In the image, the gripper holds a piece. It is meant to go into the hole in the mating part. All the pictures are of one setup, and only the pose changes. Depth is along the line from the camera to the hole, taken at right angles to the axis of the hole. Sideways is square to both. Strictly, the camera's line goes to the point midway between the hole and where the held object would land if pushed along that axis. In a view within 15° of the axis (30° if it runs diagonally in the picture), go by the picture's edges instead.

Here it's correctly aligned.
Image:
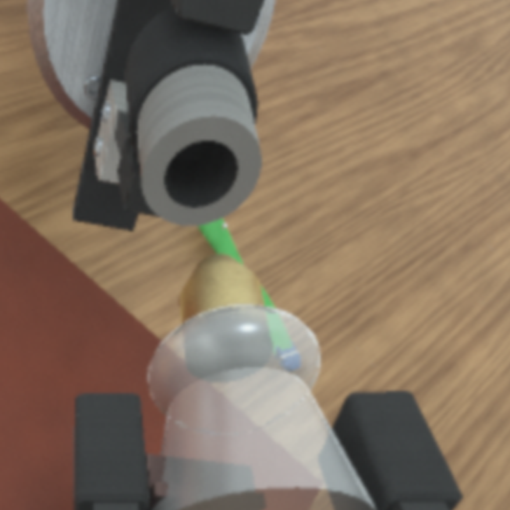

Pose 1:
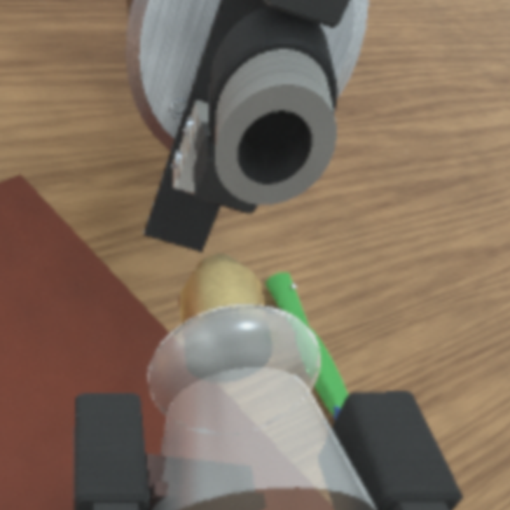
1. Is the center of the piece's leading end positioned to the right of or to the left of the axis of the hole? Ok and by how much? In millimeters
9.5 mm left

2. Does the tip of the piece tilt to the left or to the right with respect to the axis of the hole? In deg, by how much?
7° left

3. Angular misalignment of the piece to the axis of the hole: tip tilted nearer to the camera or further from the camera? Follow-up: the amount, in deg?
9° nearer

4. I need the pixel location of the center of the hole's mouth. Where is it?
(274, 149)

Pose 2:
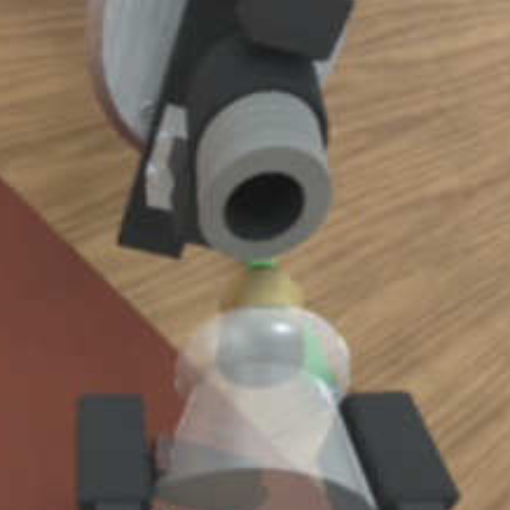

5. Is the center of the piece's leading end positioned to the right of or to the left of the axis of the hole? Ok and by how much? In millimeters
1.6 mm left

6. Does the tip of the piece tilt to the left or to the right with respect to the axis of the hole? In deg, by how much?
5° right

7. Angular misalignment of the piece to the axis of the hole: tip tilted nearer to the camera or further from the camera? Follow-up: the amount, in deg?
4° further

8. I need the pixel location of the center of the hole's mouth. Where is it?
(263, 208)
